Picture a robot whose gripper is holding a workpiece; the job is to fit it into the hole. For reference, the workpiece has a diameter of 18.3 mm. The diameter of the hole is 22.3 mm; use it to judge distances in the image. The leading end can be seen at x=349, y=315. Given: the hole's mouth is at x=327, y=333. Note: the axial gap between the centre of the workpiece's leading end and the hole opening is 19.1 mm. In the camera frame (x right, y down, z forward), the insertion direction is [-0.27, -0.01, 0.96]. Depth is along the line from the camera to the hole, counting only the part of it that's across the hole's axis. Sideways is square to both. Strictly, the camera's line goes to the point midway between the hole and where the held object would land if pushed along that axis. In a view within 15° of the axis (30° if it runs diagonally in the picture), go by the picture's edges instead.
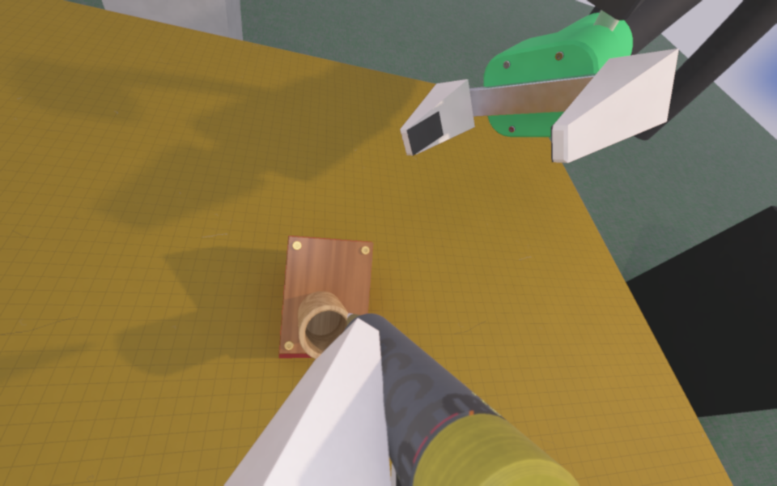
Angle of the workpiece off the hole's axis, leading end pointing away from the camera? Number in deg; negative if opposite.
1.3

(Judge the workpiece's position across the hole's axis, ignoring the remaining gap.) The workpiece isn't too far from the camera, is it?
No, it isn't.

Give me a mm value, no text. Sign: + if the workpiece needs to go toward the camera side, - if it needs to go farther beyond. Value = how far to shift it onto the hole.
-8.3
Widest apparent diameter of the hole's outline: 46 px
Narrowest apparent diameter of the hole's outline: 42 px
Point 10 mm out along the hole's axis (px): x=329, y=339
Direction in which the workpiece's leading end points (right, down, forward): [-0.27, 0.01, 0.96]
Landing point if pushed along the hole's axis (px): x=343, y=306
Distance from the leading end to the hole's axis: 15.3 mm
